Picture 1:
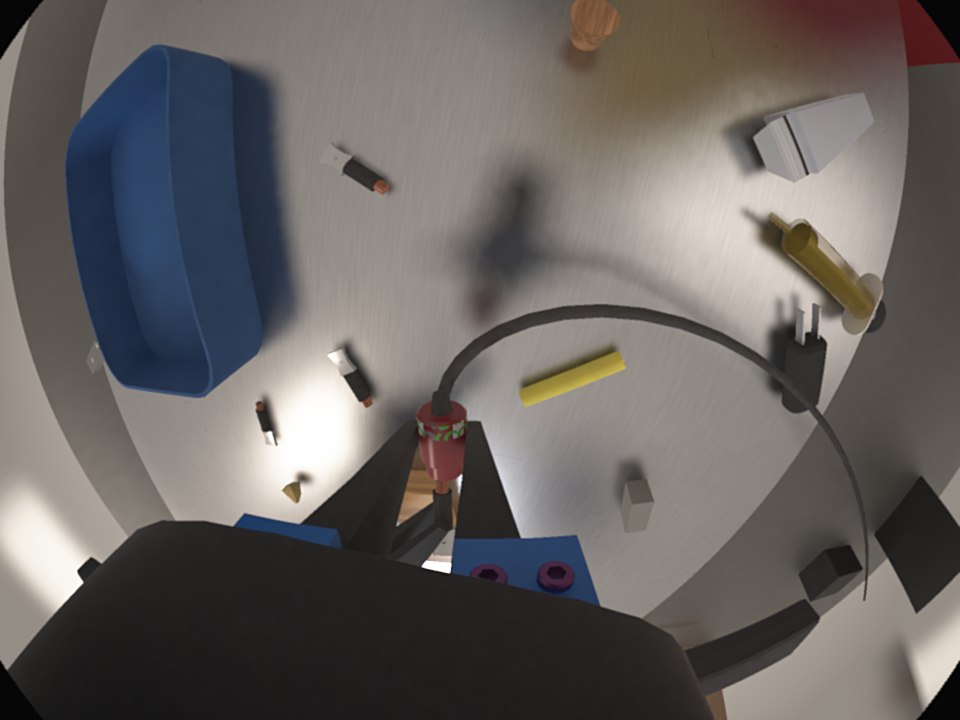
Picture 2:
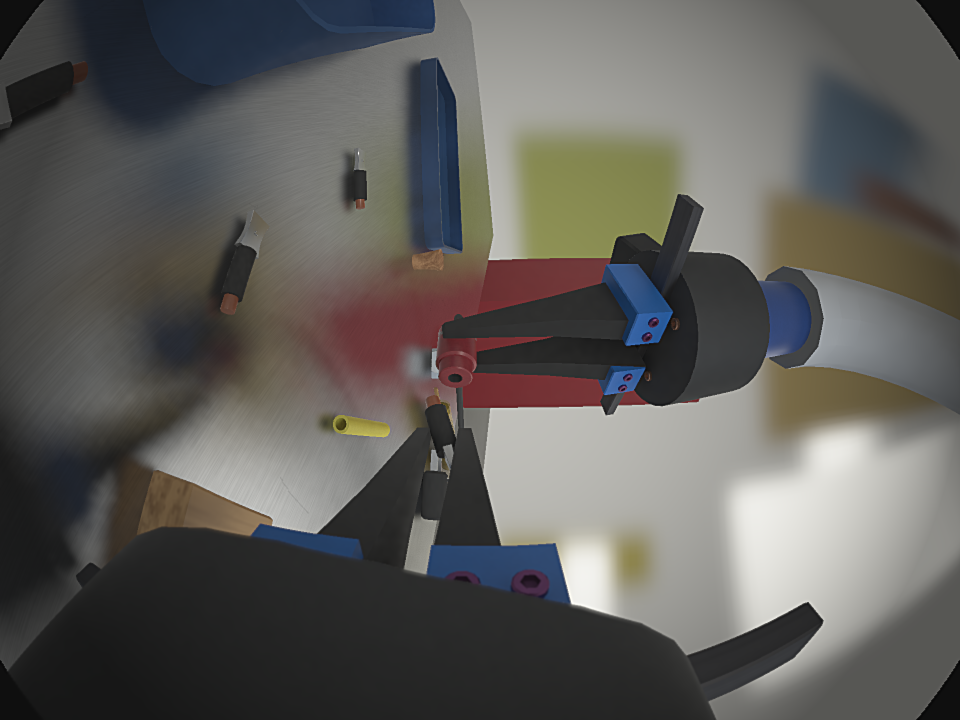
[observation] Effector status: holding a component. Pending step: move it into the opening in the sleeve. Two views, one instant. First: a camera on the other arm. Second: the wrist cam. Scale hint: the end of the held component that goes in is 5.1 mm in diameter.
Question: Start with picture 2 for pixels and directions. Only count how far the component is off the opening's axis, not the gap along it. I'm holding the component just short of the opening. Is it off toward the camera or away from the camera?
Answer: It's off toward the camera.
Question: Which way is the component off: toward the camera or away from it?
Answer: Toward the camera, 1.7 mm.
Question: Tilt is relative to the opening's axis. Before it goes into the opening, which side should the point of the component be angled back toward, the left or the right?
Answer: It should be angled back toward the right.
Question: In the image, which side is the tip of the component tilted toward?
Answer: Left
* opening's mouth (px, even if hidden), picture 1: (445, 469)
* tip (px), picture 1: (441, 479)
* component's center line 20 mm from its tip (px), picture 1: (443, 524)
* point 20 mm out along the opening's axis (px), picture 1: (448, 509)
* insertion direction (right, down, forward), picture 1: [0.00, -0.93, -0.38]
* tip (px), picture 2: (432, 399)
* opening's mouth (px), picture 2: (455, 378)
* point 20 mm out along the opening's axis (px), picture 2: (452, 424)
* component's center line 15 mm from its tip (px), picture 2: (443, 435)
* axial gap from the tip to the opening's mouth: 11.5 mm
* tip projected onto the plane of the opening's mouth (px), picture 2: (434, 373)
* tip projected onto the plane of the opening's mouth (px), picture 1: (439, 456)
